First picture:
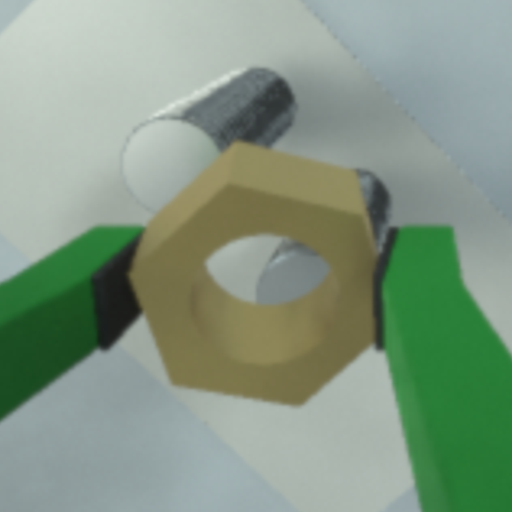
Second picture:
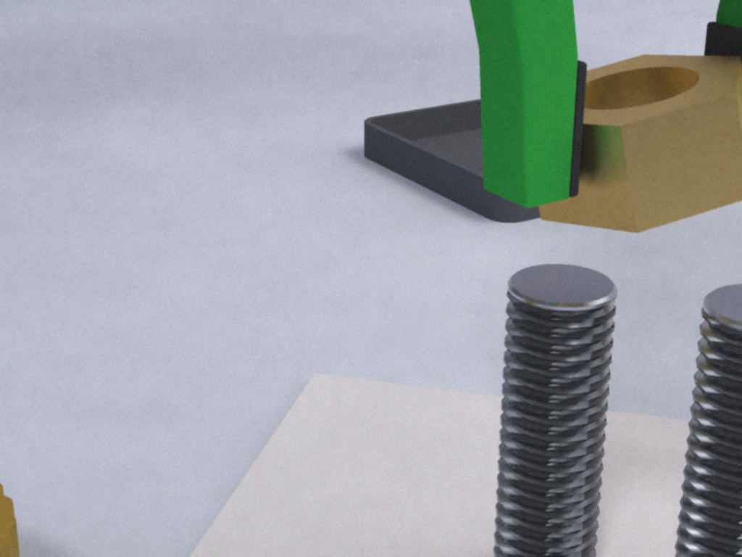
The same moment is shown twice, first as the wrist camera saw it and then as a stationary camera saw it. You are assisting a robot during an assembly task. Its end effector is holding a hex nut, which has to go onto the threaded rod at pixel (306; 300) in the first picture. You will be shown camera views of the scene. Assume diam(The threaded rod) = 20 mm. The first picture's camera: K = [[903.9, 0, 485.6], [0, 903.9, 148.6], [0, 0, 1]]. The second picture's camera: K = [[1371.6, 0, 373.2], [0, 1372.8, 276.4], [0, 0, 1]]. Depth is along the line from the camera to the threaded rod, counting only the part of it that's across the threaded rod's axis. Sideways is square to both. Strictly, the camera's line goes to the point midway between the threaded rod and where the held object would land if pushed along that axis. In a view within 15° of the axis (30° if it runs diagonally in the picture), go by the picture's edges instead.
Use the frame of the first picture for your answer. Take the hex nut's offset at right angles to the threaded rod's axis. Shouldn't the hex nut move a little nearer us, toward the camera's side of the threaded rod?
No
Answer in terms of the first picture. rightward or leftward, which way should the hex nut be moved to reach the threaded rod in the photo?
rightward
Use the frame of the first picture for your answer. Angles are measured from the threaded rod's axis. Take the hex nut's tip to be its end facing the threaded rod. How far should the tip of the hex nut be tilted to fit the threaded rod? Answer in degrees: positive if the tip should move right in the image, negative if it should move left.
+13°
